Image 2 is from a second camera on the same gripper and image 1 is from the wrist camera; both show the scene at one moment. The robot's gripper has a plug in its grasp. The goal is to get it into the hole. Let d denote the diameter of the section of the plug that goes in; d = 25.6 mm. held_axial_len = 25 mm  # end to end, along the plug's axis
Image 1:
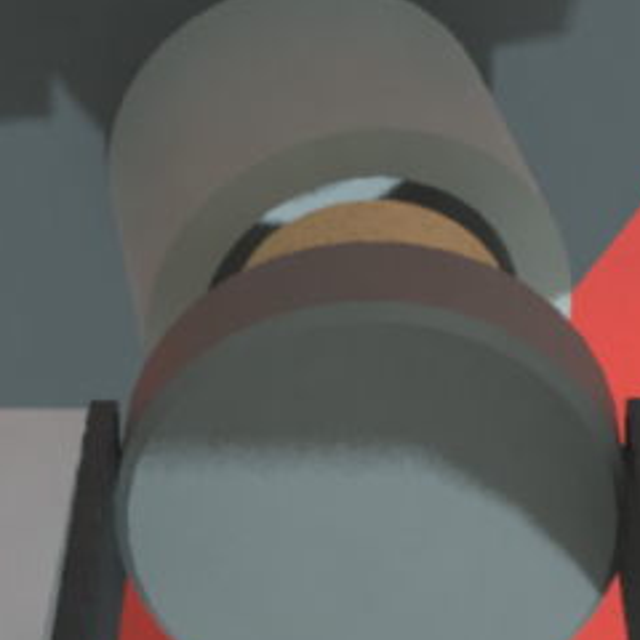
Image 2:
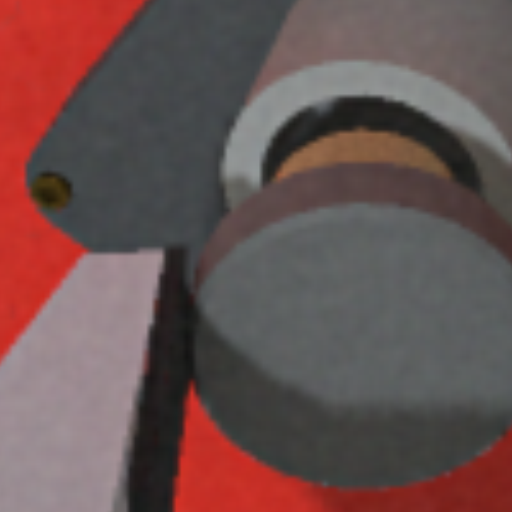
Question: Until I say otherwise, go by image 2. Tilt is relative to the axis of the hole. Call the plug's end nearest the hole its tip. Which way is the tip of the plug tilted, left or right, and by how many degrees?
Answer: Left, 10.6 degrees
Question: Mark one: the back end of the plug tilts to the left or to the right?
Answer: right
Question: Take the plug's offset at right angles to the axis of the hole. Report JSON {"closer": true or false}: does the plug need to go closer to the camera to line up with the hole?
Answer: {"closer": true}
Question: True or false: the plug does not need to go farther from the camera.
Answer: True
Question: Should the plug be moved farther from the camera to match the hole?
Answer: No
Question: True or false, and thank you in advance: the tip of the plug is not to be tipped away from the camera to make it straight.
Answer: True
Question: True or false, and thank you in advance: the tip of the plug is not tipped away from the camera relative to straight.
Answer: False
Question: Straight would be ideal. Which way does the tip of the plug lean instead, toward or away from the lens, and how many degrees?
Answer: Away from the lens, 3.7°
